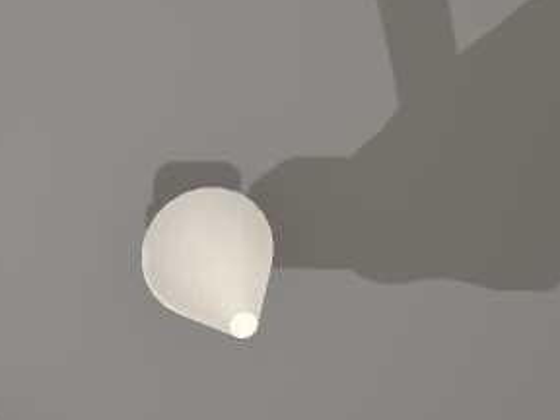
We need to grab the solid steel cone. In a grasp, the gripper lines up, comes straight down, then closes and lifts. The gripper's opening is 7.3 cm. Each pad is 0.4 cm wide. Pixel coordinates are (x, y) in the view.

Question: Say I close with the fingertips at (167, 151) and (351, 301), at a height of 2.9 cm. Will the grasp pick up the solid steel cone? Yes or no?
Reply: No
